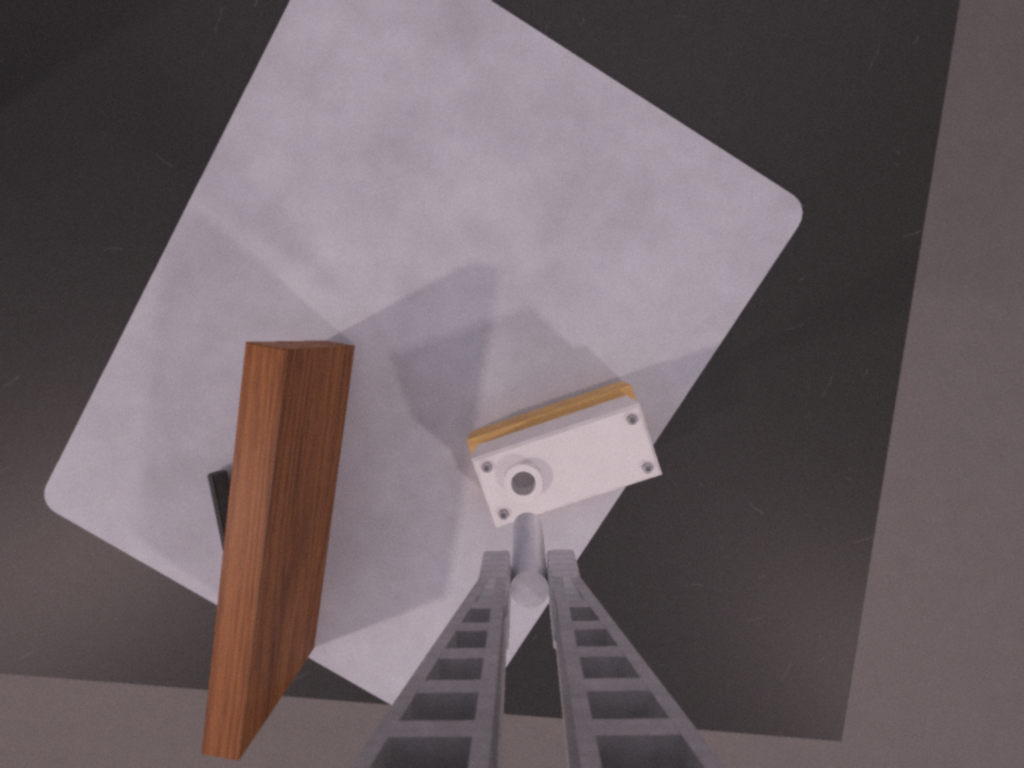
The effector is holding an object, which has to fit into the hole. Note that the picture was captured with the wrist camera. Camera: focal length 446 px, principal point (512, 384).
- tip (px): (527, 526)
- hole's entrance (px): (523, 483)
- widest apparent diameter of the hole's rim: 25 px
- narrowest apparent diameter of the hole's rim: 24 px
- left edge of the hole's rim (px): (510, 483)
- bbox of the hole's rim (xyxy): [510, 471, 535, 495]
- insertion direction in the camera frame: [0.02, -0.10, 0.99]
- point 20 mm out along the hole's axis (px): (523, 500)
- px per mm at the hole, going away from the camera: 2.3
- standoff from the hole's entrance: 42.2 mm
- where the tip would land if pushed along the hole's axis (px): (526, 484)
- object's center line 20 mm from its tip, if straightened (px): (528, 555)
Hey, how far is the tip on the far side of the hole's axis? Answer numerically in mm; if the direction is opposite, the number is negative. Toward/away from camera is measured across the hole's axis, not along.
+0.6
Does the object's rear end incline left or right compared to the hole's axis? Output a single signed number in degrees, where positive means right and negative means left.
0
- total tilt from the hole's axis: 0 degrees
